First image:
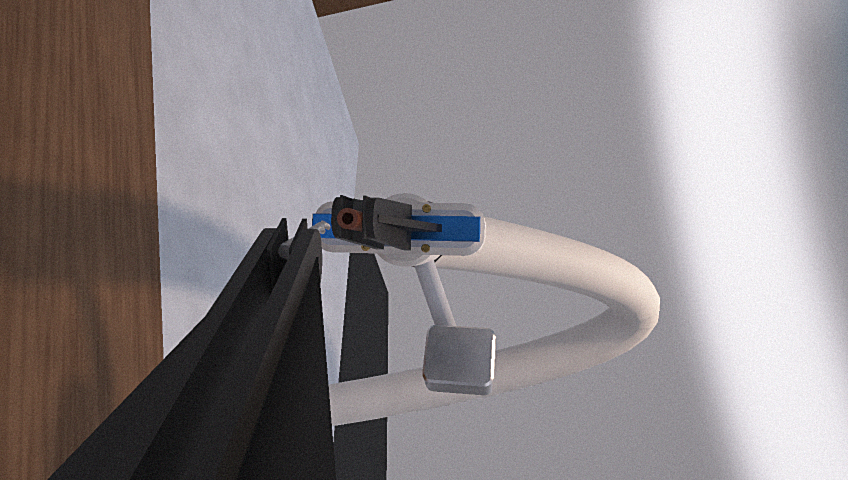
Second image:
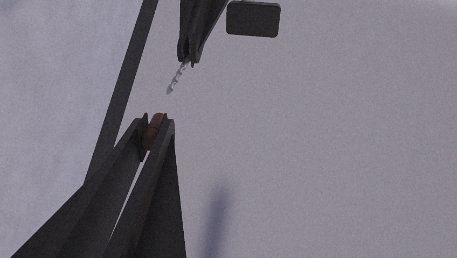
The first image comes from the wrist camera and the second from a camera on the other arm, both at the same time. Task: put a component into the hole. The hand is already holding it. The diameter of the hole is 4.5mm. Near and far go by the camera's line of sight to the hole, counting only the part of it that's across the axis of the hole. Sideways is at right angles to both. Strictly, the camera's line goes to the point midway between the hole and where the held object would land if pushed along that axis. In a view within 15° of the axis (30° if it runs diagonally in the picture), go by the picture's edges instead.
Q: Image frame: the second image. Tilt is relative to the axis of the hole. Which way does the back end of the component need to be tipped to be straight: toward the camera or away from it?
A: The back end needs to be tipped away from the camera.
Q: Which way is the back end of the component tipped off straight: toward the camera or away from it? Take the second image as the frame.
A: The back end is tipped toward the camera.
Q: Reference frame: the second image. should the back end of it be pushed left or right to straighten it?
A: left
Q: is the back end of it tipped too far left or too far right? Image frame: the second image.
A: right
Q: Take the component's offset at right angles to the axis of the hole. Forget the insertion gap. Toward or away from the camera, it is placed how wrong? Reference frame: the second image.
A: Too much toward the camera
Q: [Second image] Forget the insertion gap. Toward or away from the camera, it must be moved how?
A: Away from the camera
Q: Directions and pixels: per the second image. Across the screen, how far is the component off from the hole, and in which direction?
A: 1.8 mm to the left
